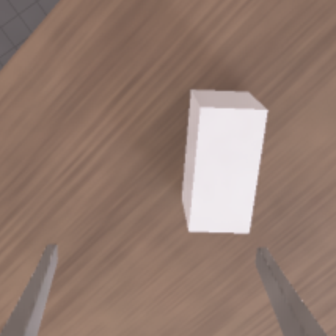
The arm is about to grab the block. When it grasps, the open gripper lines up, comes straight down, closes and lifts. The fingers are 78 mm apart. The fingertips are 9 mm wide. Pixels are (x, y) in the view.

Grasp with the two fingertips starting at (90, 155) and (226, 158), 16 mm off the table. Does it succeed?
No
